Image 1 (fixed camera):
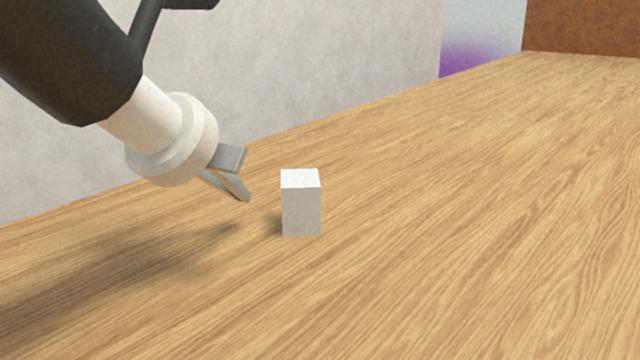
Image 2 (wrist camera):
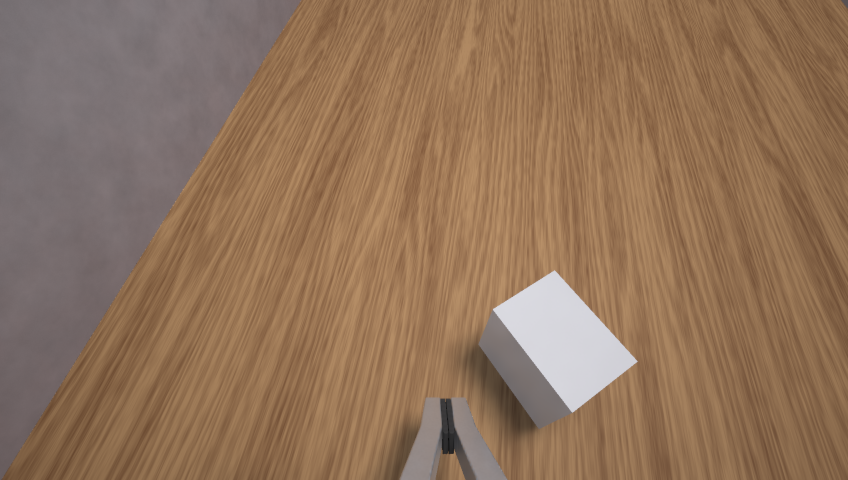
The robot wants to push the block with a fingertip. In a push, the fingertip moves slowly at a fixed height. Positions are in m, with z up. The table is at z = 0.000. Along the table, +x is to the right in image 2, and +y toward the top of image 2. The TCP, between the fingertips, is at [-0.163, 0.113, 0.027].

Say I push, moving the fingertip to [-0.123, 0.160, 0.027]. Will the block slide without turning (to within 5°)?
No

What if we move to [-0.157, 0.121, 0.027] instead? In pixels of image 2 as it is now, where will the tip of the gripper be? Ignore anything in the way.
[460, 387]

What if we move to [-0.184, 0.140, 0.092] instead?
[382, 273]

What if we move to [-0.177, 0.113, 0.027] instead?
[411, 408]
